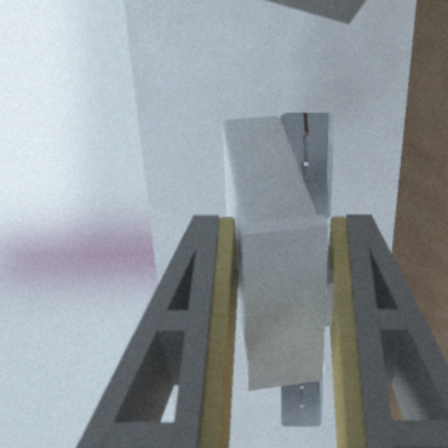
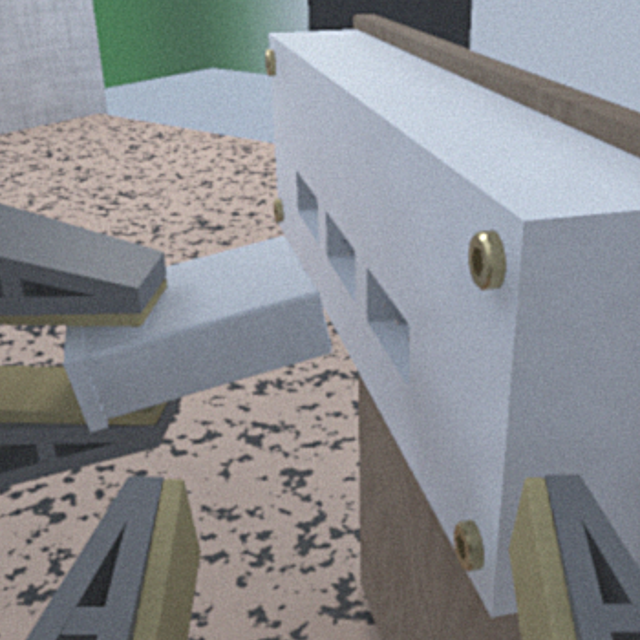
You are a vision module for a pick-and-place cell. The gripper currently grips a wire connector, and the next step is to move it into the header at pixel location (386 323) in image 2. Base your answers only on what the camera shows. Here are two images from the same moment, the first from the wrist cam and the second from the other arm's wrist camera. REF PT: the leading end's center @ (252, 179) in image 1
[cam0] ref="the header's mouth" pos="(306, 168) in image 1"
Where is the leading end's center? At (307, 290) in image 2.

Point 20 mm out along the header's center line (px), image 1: (311, 240)
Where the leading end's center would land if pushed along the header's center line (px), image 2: (398, 280)
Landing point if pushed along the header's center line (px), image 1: (255, 140)
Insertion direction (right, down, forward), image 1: [-0.01, -0.46, 0.89]

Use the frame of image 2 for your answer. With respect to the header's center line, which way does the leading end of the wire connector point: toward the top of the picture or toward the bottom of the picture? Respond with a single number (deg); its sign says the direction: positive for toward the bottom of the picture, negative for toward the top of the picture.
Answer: -9

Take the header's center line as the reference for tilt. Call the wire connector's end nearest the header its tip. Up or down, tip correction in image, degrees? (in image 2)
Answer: Down 9°
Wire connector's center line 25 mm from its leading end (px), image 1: (280, 289)
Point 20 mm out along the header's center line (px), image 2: (244, 340)
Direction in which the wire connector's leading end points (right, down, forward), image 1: [-0.18, -0.43, 0.88]

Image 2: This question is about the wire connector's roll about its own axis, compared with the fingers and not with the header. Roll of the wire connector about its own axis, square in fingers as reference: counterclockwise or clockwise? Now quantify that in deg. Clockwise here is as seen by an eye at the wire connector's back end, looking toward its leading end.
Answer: 0°

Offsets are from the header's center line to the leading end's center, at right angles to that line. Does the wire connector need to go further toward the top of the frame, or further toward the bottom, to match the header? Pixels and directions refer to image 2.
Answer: Further toward the bottom

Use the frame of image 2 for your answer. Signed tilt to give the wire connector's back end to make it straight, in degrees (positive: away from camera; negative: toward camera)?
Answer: -3°

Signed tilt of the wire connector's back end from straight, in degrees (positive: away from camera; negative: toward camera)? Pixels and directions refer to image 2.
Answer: +3°
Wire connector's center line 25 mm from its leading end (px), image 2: (111, 345)

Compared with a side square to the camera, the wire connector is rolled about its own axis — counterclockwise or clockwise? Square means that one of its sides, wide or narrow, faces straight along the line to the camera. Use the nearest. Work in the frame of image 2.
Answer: Clockwise

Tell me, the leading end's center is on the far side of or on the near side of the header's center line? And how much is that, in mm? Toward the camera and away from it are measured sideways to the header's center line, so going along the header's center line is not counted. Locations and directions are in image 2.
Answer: Near side, 8.7 mm

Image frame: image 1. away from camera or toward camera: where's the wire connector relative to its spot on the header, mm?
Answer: toward camera, 5.5 mm

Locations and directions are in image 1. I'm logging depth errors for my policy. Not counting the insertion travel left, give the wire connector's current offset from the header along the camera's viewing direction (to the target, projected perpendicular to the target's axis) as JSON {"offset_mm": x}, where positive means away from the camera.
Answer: {"offset_mm": -5.5}
